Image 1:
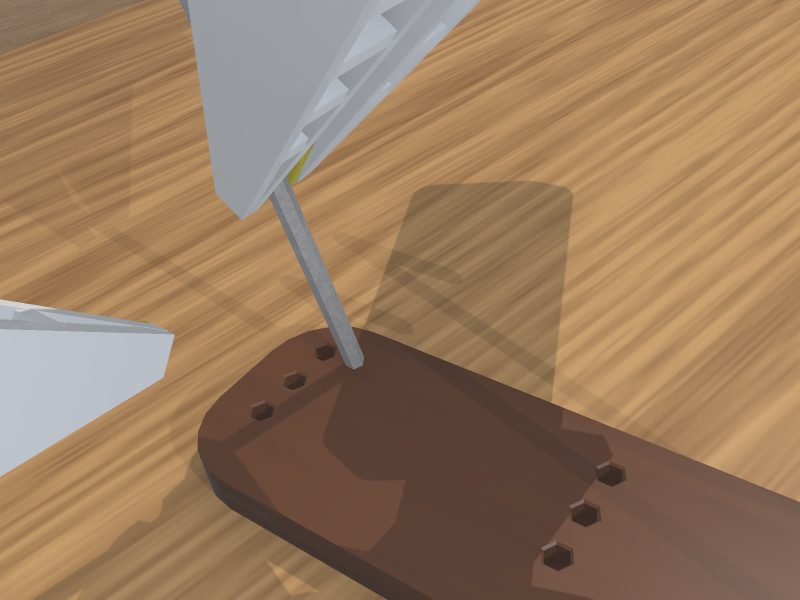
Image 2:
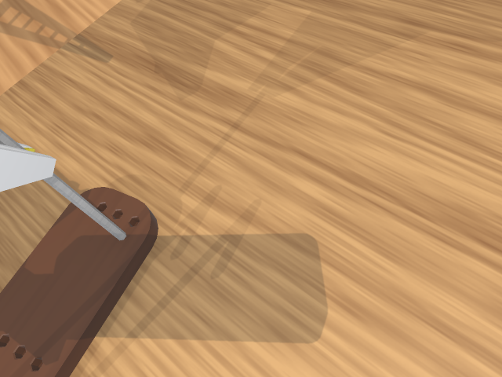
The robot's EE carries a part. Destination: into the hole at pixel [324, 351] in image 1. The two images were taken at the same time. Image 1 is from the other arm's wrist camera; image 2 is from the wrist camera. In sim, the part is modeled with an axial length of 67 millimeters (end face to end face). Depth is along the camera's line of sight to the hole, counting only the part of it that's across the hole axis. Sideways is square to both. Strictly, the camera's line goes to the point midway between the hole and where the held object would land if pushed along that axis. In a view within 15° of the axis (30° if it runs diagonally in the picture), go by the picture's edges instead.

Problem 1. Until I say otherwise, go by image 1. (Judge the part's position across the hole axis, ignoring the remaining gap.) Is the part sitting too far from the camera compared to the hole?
No

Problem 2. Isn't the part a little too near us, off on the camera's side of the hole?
Yes

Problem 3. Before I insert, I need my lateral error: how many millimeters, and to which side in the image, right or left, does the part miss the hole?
4.5 mm, right

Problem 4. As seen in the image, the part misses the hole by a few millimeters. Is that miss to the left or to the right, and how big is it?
To the right, 4.5 mm

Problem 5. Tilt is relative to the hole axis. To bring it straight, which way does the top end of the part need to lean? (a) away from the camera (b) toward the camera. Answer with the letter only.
a

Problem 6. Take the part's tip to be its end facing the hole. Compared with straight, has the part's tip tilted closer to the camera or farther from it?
Farther from the camera.

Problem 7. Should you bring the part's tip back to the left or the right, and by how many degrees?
The left, 9°

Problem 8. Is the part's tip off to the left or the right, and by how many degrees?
The right, 9°
